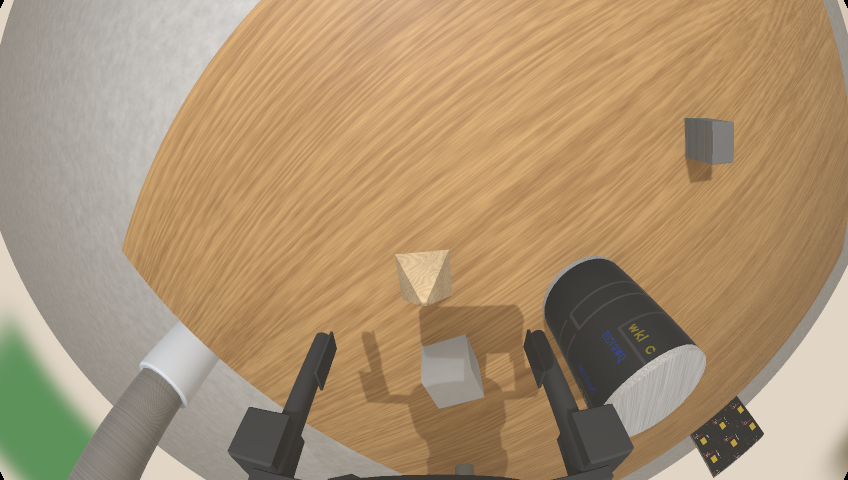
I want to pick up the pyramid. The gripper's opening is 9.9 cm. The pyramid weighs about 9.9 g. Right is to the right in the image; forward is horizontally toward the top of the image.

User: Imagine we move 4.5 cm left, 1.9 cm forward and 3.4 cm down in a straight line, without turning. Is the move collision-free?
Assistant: Yes.
